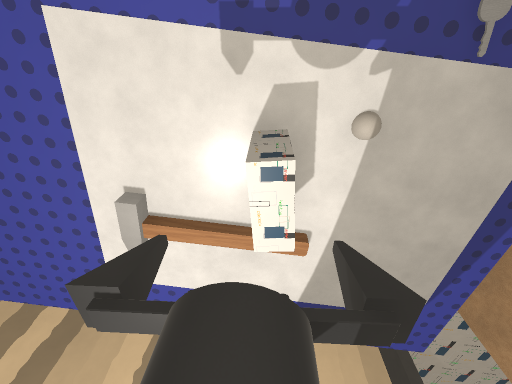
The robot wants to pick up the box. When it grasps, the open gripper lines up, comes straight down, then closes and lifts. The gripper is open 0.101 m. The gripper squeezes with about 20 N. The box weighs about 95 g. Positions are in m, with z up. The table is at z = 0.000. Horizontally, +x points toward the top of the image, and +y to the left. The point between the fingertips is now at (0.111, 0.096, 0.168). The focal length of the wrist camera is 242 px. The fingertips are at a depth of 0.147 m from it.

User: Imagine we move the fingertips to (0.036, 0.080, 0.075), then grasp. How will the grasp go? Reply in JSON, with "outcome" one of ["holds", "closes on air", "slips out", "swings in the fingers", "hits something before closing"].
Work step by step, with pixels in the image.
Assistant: Open fingertips: (224, 238) and (317, 241)
Their height above the table: 0.075 m
Way in: clear.
The fingers overlap it by 0.023 m from their tips.
Width at the pads: 0.039 m
Once gripped, the pads press on it head-on.
Weight: about 95 g
Center of mass: (272, 186), 0.051 m horizontally from the middle of where it's gripped
The pads can hold that.
Answer: {"outcome": "holds"}

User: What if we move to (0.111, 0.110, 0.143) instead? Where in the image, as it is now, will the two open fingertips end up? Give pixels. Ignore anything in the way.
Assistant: (160, 215) and (303, 220)

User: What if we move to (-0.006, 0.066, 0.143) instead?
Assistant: (230, 321) and (340, 326)

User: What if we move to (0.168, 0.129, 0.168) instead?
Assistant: (83, 149) and (281, 153)

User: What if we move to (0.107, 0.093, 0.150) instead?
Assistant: (182, 227) and (330, 232)
